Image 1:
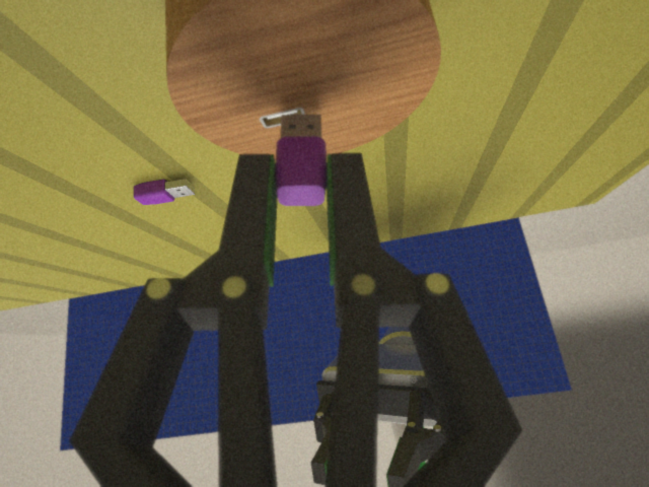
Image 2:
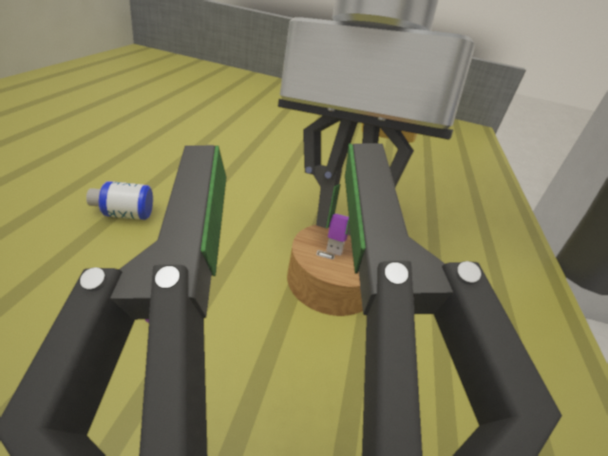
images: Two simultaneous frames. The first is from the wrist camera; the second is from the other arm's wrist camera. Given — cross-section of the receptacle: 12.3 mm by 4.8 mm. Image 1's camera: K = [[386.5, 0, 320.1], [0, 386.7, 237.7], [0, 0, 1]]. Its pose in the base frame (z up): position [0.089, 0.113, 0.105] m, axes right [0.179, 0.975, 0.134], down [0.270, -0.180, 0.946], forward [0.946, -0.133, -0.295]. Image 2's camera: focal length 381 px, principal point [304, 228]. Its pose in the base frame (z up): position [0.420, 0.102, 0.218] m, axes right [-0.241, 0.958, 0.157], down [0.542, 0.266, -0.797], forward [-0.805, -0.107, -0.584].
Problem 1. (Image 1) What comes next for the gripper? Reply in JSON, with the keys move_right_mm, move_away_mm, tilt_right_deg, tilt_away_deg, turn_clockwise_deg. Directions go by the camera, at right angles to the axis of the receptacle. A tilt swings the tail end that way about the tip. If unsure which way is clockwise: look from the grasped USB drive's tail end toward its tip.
{"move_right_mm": -5.6, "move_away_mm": 2.5, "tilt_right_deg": 6, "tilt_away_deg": 15, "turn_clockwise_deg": -12}
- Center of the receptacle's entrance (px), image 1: [283, 118]
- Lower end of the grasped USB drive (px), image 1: [301, 119]
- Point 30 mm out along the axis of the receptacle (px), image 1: [293, 206]
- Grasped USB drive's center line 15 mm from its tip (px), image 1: [301, 155]
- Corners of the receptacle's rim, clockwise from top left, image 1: [261, 118], [300, 109], [303, 118], [266, 126]
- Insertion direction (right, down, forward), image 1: [-0.13, -0.95, 0.30]
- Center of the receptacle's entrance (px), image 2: [325, 254]
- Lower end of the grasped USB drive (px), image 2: [334, 252]
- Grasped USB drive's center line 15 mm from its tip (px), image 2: [337, 234]
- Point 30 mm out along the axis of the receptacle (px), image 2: [333, 223]
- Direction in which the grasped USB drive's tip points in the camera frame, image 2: [-0.16, 0.93, 0.33]
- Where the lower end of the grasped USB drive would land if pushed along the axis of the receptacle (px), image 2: [333, 255]
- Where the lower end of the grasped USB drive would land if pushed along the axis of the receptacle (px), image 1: [300, 111]
